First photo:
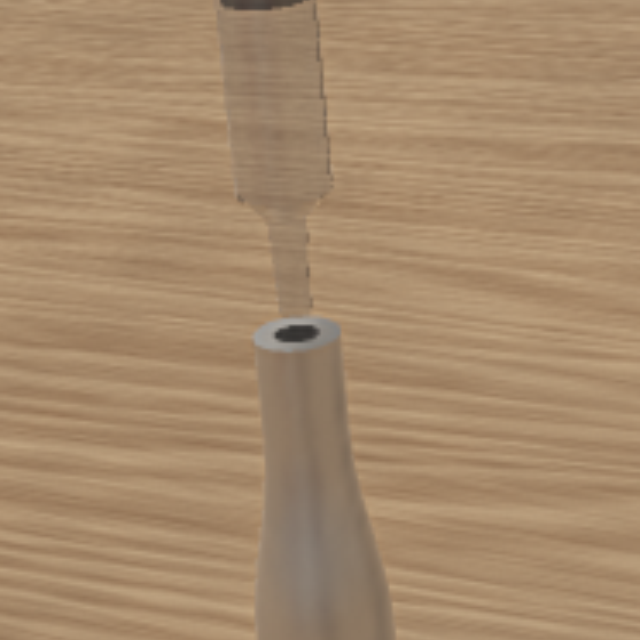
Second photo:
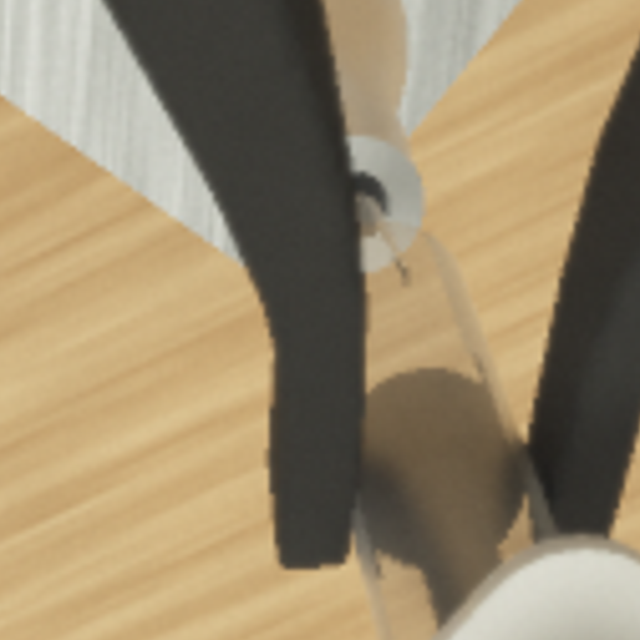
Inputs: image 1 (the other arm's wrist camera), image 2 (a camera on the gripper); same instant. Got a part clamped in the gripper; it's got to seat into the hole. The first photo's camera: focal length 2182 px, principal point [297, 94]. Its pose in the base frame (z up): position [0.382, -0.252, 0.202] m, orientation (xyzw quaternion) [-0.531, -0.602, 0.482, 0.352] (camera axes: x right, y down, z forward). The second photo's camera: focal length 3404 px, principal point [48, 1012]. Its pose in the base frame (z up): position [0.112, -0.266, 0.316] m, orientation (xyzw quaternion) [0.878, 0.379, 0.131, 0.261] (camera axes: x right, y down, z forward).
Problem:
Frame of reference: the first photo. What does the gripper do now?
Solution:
It's lined up and straight, so push it straight in.
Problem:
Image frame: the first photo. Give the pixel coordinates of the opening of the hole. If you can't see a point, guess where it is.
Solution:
[296, 333]
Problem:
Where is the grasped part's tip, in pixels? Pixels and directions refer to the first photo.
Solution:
[295, 312]
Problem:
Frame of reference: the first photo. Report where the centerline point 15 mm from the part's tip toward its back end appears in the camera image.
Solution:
[282, 172]
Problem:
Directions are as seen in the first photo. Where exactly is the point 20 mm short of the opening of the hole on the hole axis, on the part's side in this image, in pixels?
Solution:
[278, 146]
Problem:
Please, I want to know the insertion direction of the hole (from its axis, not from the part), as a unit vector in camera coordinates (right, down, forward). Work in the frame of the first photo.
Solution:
[0.09, 0.95, 0.29]
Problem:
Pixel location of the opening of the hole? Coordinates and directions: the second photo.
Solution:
[351, 207]
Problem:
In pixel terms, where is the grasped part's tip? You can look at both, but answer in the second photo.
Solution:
[356, 219]
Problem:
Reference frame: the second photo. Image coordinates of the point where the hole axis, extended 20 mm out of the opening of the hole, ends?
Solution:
[389, 333]
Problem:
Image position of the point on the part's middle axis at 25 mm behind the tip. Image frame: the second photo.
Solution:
[406, 385]
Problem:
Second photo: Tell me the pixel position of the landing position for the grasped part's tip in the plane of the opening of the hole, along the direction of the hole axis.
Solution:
[352, 205]
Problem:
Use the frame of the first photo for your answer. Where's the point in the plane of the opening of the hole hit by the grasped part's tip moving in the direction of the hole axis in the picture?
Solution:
[297, 333]
